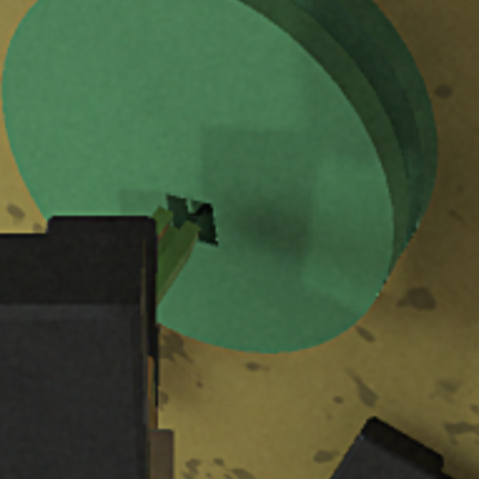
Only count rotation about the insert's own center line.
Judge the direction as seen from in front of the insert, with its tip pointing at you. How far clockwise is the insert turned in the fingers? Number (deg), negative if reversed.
-15
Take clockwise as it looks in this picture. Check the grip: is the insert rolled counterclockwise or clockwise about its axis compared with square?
clockwise
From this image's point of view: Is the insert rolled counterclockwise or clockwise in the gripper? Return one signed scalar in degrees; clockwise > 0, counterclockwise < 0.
15
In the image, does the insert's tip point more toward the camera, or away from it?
away
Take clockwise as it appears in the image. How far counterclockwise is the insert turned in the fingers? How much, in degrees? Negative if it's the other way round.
-15
